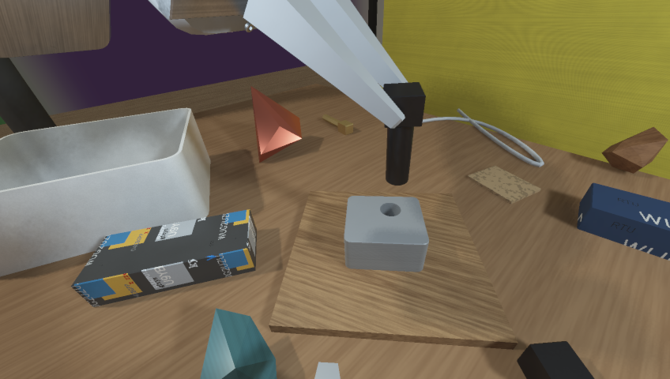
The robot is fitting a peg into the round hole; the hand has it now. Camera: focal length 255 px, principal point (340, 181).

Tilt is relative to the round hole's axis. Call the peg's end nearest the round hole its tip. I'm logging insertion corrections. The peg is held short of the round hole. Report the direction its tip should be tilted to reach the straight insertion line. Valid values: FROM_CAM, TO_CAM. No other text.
TO_CAM

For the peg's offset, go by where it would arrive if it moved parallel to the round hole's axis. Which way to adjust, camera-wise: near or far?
Far.

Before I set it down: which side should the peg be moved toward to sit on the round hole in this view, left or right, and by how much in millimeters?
Left, 2.2 millimeters
